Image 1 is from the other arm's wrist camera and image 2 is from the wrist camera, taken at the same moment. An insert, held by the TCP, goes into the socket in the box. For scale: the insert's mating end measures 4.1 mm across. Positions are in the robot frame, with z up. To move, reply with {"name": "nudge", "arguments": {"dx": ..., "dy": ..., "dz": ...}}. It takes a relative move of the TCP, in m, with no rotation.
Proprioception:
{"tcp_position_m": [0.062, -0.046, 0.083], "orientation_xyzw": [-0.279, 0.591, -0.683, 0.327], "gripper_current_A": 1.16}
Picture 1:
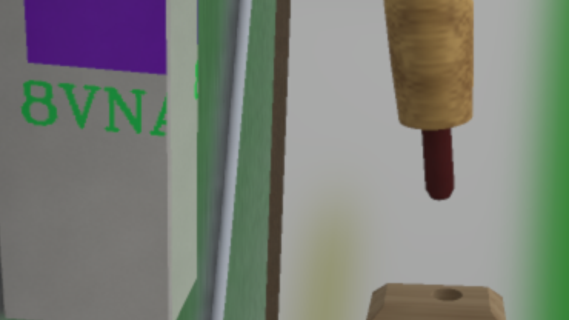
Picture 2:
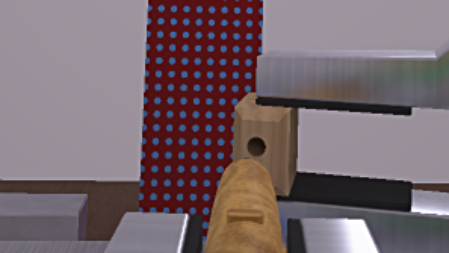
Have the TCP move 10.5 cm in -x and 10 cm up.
{"name": "nudge", "arguments": {"dx": -0.105, "dy": 0.000, "dz": 0.100}}
